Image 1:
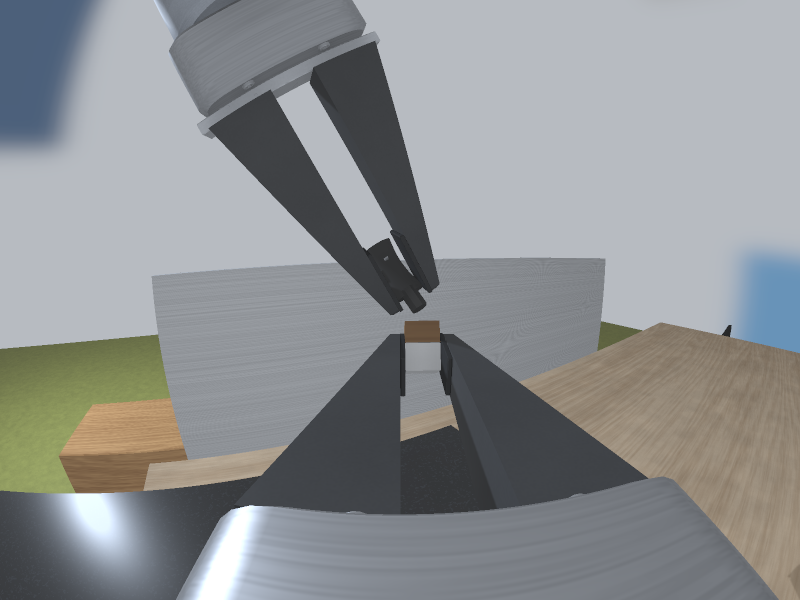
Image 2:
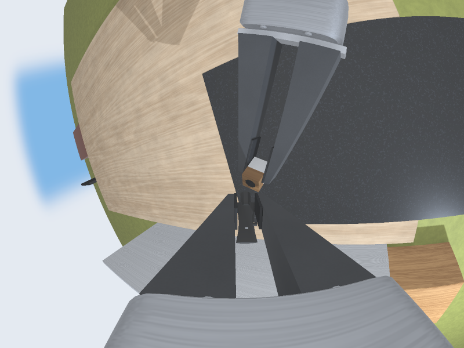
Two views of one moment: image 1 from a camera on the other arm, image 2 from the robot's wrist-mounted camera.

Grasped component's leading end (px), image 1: (419, 308)
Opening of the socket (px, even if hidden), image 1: (420, 324)
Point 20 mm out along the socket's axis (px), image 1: (419, 287)
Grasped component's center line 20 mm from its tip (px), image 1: (399, 279)
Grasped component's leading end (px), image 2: (245, 193)
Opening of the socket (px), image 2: (250, 183)
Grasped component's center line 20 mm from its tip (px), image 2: (245, 214)
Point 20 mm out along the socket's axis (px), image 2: (238, 200)
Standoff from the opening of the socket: 9 mm
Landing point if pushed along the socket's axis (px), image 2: (250, 185)
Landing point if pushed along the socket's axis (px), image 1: (420, 326)

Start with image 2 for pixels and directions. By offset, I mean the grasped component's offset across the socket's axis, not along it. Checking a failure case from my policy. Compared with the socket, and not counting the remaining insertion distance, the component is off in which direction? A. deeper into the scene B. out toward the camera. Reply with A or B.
A

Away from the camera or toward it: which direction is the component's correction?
Toward the camera.

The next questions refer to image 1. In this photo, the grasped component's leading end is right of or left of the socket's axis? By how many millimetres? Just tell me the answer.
0 mm
